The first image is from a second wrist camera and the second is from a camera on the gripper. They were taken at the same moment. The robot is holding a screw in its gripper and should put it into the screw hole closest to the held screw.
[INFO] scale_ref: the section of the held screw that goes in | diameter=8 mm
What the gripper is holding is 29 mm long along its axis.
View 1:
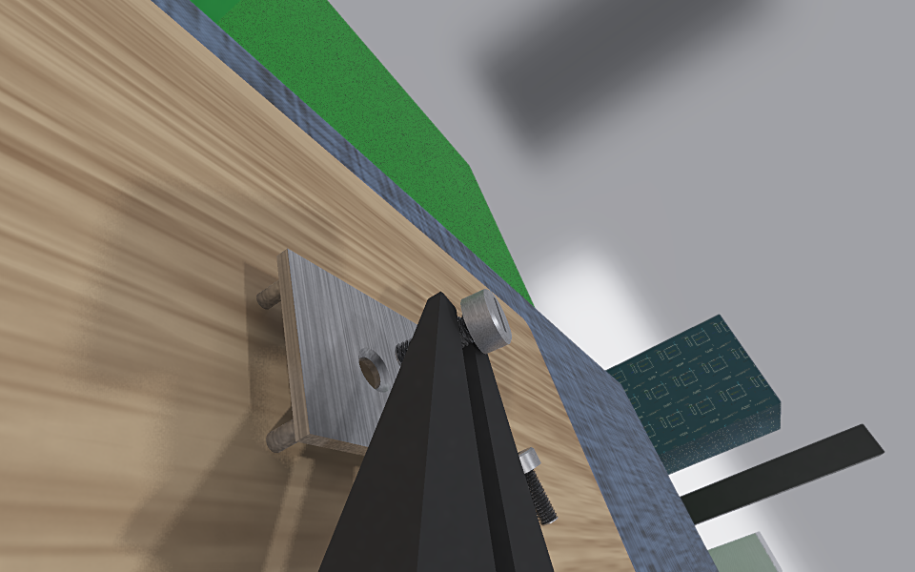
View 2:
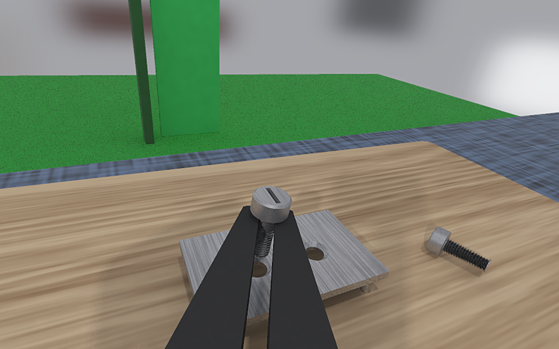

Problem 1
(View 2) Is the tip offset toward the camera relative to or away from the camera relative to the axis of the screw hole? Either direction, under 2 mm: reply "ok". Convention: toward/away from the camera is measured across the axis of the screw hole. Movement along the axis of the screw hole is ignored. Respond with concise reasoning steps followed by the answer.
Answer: View 2: tip at [259, 251], screw hole at [256, 265]
View 1: tip at [401, 358], screw hole at [374, 369]
Let g be the gap along the axis, d the offset away from view 2's camera, and s the offset to the right in view 2
s ≈ 0.7 mm
In view 2 it looks 5.7 mm out along the axis: 0.71 g + 0.7 d = 5.7
In view 1 it looks 1.0 mm across the axis (down is positive): -0.54 d + 0.84 s = 1.0
Solving: g = 8.8 mm, d = -0.8 mm
Answer: ok

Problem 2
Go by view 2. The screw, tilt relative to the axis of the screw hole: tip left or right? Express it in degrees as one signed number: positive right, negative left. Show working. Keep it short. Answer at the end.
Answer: Tip at [259, 251]
20 mm back along its center line: [268, 213]
If it were straight, that would be at [262, 213]
The difference has a component of 5.7 px right
At about 2.54 px/mm, that's 5.7 / 2.54 = 2.2 mm
Its rear end leans asin(2.2 / 20) = 6° that way, so its tip points left
Answer: -6

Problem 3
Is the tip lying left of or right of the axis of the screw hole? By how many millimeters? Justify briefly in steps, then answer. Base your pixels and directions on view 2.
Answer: Tip at [259, 251], screw hole at [256, 265]
Gap along the axis ≈ 8.7 mm
Pushed straight in, it lands at [258, 267]
Its miss has a component of 1.6 px right
Scale that way ≈ 2.3 px/mm
Offset = 1.6 / 2.3 = 0.7 mm
Answer: Right, 0.7 mm
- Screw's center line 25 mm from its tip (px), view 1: [486, 320]
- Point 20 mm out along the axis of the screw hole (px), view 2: [259, 229]
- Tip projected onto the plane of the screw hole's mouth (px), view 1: [376, 373]

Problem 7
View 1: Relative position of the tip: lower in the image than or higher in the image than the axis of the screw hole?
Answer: Lower

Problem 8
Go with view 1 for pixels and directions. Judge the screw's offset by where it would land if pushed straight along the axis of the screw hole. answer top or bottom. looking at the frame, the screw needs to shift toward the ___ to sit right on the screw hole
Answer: top

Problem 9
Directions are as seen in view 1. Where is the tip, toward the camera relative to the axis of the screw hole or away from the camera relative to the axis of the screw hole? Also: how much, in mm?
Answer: Toward, 0.2 mm
